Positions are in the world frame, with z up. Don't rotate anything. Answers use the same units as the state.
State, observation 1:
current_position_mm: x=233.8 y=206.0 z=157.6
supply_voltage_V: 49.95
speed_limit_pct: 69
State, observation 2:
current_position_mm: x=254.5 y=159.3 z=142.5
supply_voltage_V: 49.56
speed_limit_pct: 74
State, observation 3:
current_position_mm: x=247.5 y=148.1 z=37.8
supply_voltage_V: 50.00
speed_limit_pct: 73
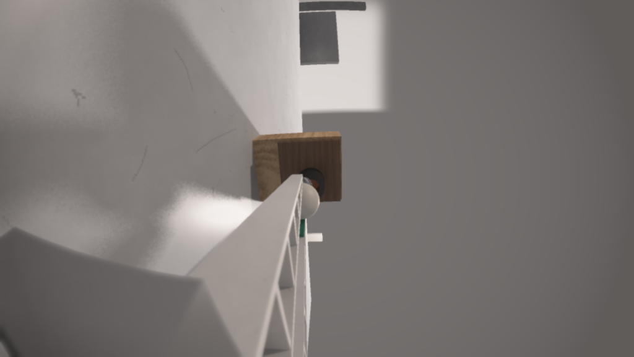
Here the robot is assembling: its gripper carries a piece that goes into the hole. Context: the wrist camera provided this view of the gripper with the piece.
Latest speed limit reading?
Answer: 73%
